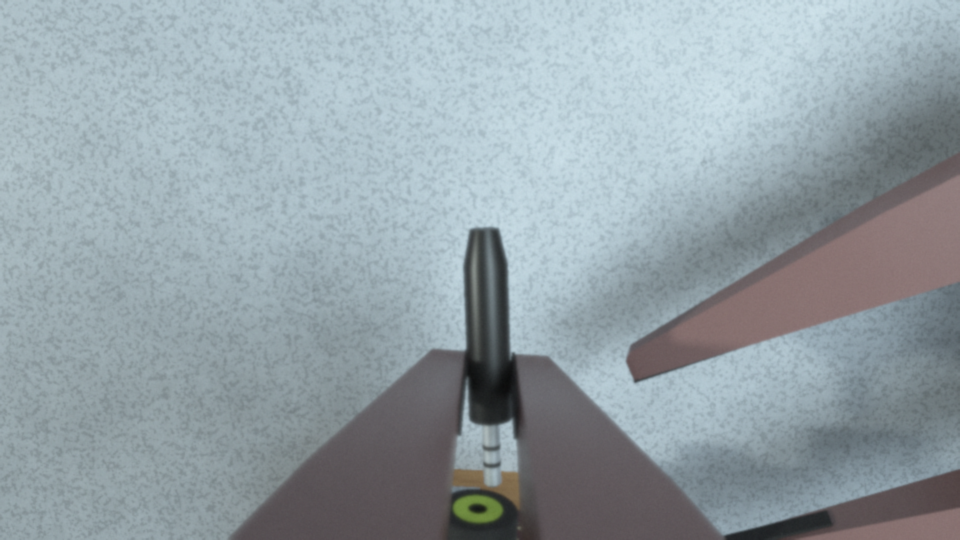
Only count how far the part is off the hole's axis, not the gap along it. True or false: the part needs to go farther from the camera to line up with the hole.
False
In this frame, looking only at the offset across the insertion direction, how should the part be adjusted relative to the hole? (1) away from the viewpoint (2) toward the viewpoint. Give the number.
2
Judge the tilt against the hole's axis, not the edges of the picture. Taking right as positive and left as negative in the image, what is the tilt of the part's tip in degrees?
5°
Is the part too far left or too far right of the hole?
right
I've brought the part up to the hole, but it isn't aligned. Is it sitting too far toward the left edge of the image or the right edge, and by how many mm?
The right edge, 2.6 mm
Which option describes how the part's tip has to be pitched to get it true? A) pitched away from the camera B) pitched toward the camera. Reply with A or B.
A
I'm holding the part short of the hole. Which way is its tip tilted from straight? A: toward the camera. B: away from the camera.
A
